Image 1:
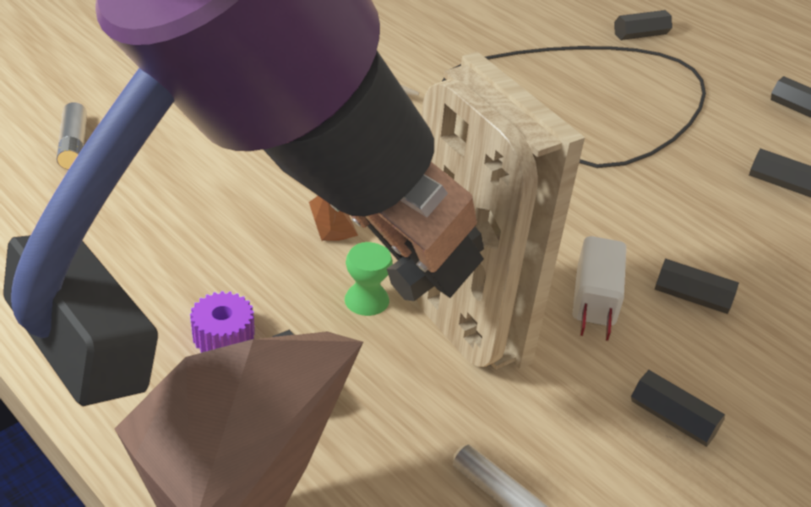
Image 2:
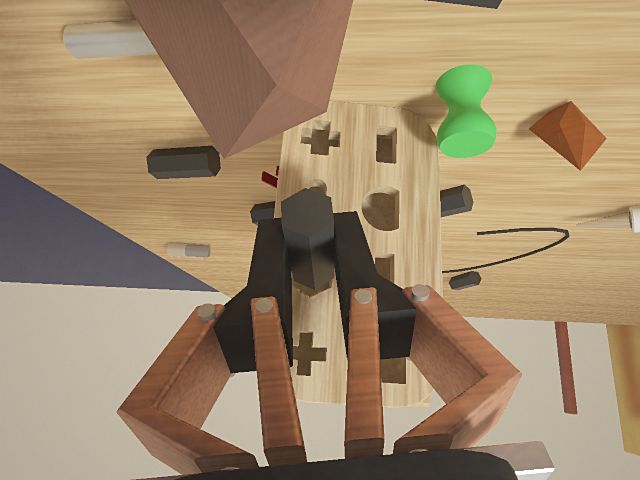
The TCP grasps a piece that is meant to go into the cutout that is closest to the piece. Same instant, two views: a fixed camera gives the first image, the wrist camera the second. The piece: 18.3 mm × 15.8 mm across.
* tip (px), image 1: (470, 233)
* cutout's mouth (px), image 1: (487, 228)
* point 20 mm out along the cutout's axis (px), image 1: (449, 242)
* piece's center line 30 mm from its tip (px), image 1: (418, 271)
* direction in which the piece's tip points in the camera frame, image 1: [0.75, -0.55, 0.37]
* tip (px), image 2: (313, 268)
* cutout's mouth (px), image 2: (311, 272)
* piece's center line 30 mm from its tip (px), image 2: (308, 228)
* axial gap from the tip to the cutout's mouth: 9 mm
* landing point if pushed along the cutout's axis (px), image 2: (311, 273)
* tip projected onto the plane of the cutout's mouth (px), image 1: (486, 227)

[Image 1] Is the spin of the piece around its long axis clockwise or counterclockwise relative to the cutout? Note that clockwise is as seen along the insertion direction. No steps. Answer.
counterclockwise

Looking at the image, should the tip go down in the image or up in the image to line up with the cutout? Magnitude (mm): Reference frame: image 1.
0 mm

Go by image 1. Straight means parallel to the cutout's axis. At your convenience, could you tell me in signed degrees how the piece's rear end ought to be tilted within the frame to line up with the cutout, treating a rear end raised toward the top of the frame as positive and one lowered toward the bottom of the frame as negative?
+14°

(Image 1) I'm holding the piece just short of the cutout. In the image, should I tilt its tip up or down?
Down

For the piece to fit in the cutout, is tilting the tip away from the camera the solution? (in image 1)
Yes

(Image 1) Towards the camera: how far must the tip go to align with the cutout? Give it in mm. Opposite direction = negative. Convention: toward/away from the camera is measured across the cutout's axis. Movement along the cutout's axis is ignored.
0

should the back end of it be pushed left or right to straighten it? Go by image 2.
right

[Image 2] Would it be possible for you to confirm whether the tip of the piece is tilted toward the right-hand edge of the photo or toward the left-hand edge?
It is tilted toward the right-hand edge.
